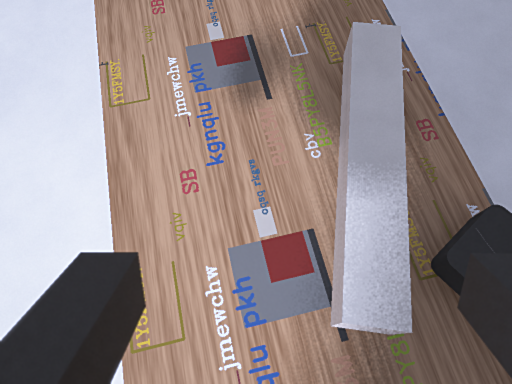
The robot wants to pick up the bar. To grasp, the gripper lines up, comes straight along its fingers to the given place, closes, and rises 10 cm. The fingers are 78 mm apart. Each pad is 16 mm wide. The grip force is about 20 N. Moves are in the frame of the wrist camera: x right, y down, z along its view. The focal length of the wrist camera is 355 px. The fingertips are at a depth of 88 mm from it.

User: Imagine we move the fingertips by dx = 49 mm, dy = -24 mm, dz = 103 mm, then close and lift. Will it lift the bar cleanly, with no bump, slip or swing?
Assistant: Yes
